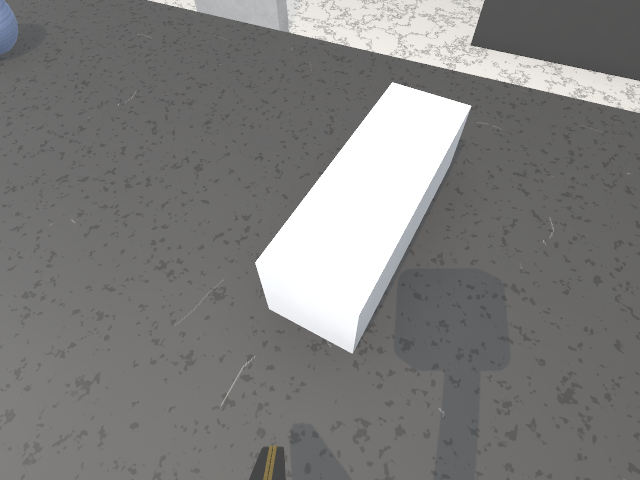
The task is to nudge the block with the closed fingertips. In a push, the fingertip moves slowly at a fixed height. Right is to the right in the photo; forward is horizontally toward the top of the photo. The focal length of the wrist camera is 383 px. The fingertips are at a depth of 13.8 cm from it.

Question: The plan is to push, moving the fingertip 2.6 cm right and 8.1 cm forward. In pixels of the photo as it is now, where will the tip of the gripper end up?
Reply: (340, 259)

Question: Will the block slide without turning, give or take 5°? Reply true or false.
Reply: true

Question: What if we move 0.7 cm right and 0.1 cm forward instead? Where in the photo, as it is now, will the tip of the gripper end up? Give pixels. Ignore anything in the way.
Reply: (293, 447)
